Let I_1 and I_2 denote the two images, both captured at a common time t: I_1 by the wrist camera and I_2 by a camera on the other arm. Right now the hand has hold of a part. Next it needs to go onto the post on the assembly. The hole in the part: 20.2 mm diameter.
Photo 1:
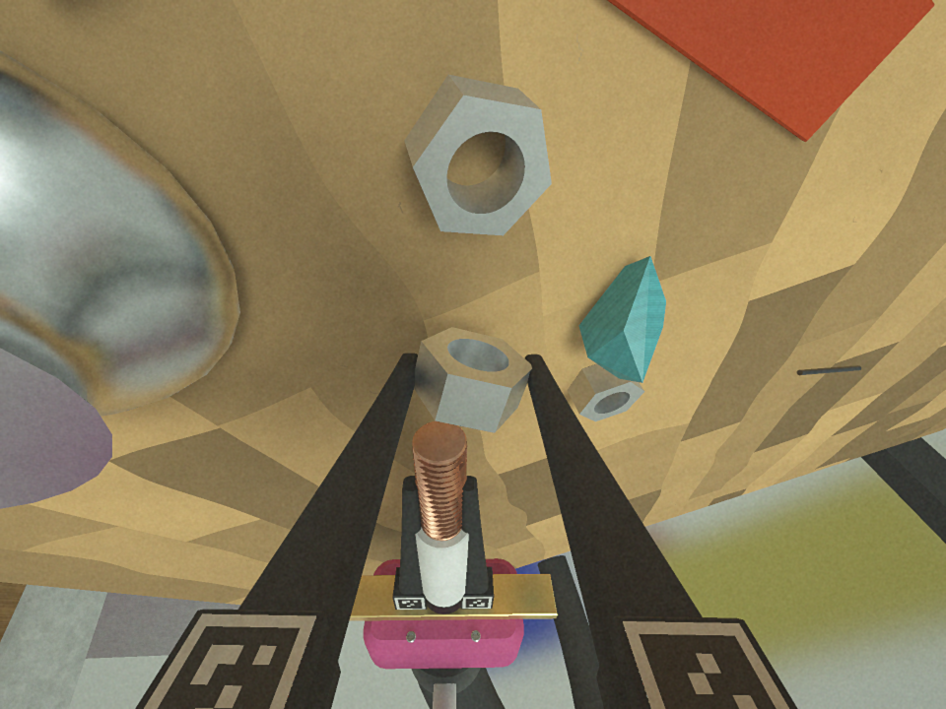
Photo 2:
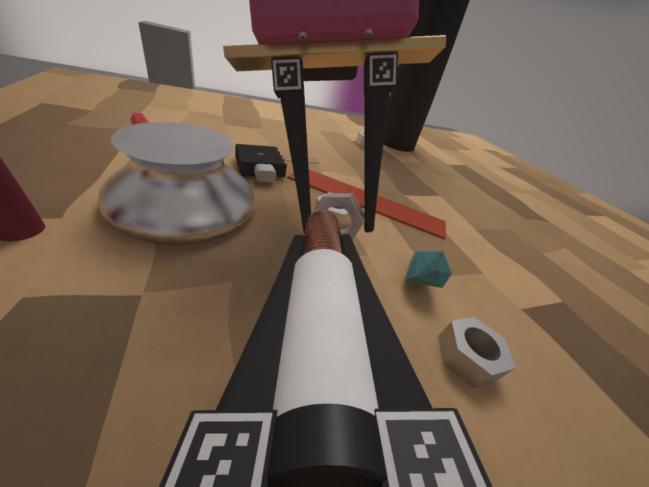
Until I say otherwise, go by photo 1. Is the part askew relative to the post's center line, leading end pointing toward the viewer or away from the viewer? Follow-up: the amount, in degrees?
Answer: 9° toward

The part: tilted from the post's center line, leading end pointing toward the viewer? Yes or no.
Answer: Yes

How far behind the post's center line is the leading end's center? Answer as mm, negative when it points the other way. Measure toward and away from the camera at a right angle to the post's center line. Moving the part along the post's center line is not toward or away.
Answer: 4.5

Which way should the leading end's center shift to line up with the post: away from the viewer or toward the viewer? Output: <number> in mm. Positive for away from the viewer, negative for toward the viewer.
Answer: -4.5

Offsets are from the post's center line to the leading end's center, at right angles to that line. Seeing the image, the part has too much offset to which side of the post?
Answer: The right
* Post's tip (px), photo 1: x=439, y=439
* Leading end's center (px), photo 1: x=465, y=397
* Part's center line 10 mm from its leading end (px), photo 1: x=472, y=372
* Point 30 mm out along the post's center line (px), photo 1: x=437, y=374
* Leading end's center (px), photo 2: x=335, y=221
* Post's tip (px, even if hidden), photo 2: x=322, y=224
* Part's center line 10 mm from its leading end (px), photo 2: x=338, y=218
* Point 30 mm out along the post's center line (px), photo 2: x=322, y=207
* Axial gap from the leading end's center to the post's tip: 16.2 mm
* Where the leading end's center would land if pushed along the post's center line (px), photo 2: x=337, y=231
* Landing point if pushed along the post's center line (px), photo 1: x=464, y=429

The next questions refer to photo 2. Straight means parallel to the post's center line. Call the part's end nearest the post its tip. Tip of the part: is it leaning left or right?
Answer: Left.

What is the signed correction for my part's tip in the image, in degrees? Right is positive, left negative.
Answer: 13°
